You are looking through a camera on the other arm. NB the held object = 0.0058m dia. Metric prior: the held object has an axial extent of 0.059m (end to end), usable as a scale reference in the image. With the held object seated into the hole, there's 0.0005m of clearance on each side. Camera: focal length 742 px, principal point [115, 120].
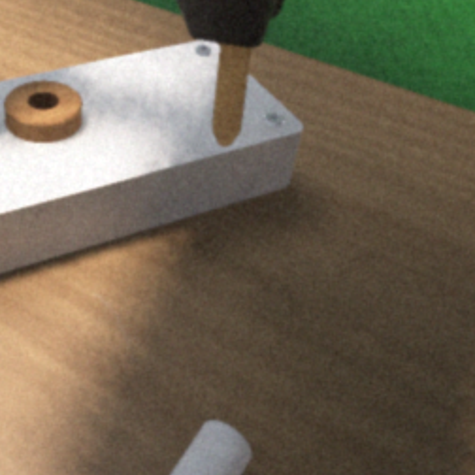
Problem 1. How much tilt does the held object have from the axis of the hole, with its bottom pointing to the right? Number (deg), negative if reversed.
+2

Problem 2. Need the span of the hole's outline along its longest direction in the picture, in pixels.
32

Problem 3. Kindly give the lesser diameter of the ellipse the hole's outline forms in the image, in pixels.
18

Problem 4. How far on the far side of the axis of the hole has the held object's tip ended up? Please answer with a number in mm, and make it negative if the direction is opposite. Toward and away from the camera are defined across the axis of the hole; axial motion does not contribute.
-10.5

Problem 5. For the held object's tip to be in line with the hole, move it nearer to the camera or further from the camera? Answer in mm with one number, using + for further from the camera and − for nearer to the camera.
+10.5

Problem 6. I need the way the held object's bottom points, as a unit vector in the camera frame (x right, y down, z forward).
[0.00, 0.78, 0.62]

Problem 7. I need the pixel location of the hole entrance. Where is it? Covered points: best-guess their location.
[43, 100]

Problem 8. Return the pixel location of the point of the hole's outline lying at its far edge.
[45, 91]

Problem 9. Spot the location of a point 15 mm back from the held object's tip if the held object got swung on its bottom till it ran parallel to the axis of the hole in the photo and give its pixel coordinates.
[234, 79]

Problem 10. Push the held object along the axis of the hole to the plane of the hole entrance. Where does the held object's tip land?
[224, 142]

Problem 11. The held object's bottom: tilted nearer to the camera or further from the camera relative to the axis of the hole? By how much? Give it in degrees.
2° further

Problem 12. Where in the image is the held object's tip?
[224, 142]

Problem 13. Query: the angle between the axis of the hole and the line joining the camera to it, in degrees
55

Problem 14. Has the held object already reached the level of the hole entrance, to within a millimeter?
Yes

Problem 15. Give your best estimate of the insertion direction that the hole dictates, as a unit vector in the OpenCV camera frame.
[-0.04, 0.81, 0.59]

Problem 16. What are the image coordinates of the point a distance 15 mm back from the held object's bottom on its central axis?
[231, 80]
